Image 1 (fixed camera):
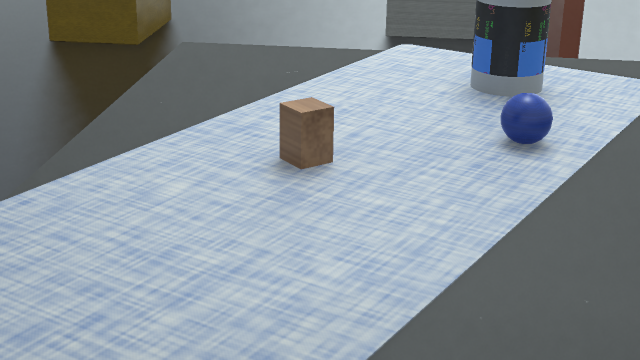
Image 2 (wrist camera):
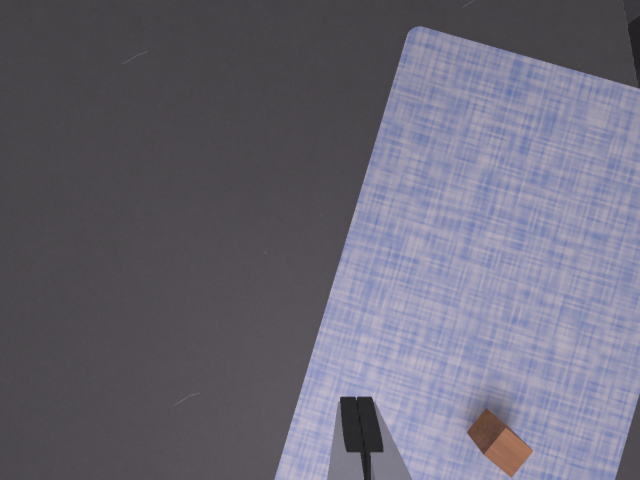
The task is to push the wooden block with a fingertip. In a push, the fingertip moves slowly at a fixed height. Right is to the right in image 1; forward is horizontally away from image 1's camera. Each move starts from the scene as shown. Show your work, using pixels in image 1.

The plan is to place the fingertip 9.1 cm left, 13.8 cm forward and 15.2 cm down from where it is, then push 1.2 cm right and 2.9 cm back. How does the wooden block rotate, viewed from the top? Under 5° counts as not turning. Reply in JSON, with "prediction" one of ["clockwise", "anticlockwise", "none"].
Center of mass: (306, 132)
Path: (296, 115) to (315, 129)
Looking along the push, its line passes 0.7 cm left of the center of mass.
Pushing on the left turns it clockwise.
Answer: {"prediction": "clockwise"}

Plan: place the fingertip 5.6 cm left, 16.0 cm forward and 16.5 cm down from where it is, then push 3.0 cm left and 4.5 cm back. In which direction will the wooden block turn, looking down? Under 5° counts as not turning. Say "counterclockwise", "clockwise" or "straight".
Center of mass: (306, 132)
Path: (349, 125) to (302, 147)
Looking along the push, its line passes 0.8 cm right of the center of mass.
Pushing on the right turns it counterclockwise.
Answer: counterclockwise
